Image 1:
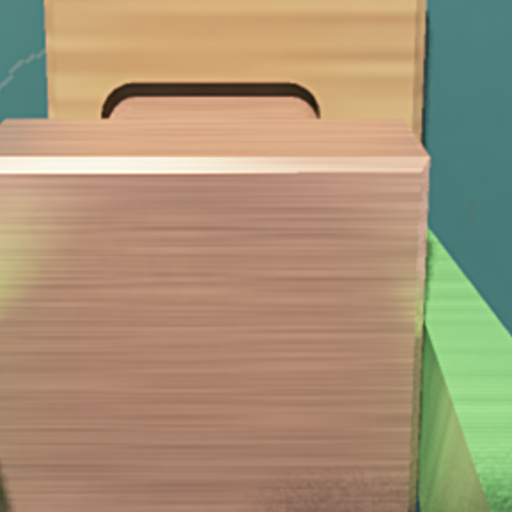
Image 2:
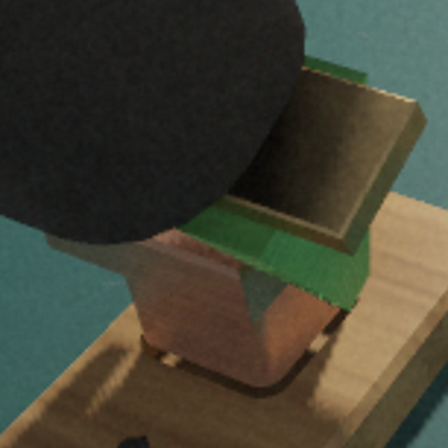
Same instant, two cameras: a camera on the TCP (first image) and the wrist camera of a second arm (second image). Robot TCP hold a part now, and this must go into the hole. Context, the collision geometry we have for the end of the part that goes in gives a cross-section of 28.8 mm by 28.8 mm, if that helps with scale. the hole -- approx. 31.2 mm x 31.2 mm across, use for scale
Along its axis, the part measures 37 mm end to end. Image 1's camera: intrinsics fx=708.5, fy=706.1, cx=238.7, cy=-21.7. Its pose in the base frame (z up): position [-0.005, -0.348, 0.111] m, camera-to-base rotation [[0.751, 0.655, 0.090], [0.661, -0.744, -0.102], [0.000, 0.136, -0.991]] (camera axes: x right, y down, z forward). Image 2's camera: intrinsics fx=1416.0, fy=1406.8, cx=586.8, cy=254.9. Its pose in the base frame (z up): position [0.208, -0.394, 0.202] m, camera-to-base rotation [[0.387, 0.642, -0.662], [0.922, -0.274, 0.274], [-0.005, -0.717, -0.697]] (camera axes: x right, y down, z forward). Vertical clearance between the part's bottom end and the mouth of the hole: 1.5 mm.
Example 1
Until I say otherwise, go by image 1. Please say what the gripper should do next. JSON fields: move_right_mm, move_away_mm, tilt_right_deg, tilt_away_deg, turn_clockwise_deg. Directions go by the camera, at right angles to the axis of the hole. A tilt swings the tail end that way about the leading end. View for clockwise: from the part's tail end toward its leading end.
{"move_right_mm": -0.5, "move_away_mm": -0.2, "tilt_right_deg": 0, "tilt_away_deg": 0, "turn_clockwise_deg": 0}
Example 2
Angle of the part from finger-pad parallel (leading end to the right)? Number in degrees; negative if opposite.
0
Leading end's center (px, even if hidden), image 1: [214, 193]
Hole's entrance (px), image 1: [211, 186]
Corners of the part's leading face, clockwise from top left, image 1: [115, 100], [312, 100], [309, 282], [119, 282]
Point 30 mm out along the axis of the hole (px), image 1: [199, 312]
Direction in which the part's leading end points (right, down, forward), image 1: [0.00, -0.14, 0.99]
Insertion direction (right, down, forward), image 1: [0.00, -0.14, 0.99]
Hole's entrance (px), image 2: [250, 318]
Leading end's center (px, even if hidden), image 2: [250, 314]
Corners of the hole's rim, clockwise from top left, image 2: [231, 239], [369, 289], [272, 406], [127, 347]
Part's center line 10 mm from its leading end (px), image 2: [240, 275]
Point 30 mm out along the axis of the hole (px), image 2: [220, 196]
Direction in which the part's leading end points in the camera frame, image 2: [0.01, 0.71, 0.70]
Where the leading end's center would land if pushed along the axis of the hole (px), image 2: [251, 319]
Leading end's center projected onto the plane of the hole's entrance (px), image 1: [214, 188]
